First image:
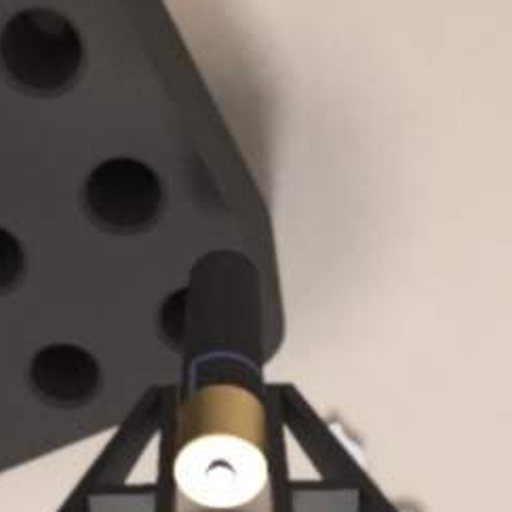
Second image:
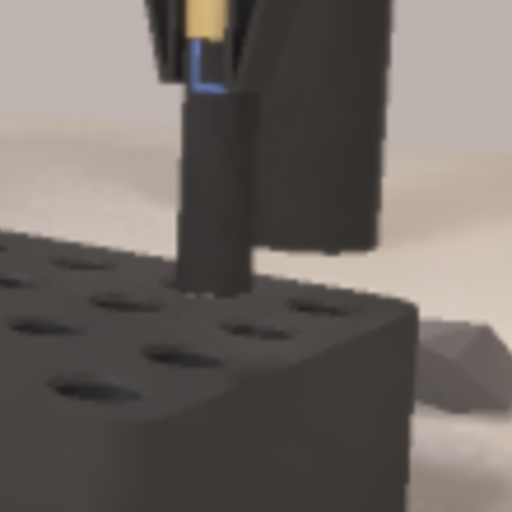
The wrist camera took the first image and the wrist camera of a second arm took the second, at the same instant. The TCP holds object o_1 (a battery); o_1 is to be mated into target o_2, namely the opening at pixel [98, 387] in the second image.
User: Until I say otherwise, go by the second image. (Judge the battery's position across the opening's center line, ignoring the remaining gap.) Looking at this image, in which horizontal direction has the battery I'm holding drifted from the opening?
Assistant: To the right.

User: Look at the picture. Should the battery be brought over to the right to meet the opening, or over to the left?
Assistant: left

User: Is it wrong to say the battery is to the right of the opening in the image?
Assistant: No

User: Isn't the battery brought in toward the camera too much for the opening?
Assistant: No
